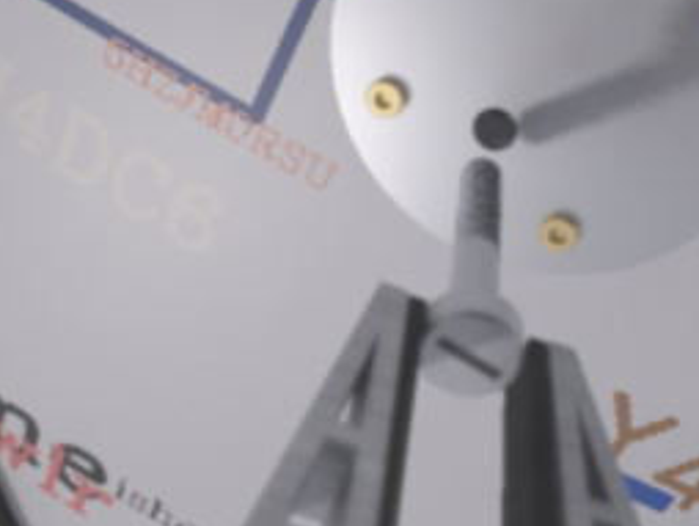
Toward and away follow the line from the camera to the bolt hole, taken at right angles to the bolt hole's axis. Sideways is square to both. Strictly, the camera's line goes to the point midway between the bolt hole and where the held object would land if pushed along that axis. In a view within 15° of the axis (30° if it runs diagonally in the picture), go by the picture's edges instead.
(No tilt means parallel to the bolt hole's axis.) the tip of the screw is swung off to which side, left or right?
left

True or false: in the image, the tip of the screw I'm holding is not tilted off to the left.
False

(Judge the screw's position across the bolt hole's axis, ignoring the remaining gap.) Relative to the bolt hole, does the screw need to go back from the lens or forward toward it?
Forward toward the lens, 3 mm.

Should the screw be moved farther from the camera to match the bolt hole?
No

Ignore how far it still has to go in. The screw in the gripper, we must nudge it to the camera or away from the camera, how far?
To the camera, 3 mm.
